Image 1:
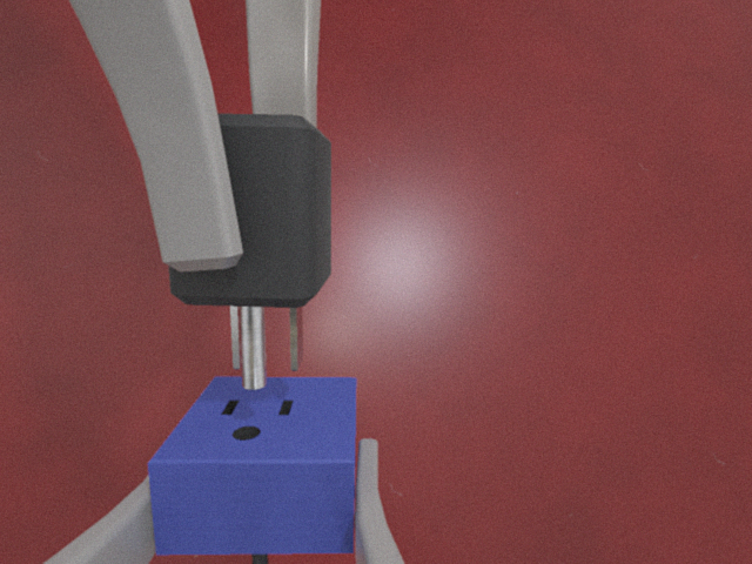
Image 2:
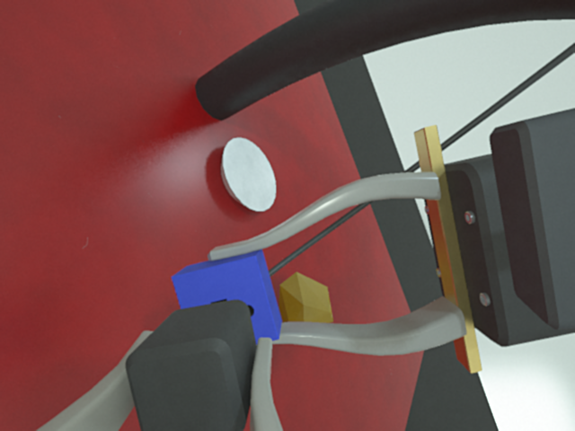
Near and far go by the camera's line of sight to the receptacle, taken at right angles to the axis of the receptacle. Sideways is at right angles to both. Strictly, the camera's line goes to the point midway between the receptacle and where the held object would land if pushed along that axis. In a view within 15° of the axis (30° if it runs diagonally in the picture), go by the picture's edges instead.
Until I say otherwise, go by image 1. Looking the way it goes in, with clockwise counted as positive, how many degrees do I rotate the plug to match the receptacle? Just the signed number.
-3.8

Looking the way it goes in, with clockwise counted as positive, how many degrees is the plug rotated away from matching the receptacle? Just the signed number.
+3.8

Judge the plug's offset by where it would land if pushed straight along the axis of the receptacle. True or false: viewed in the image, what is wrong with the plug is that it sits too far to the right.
True
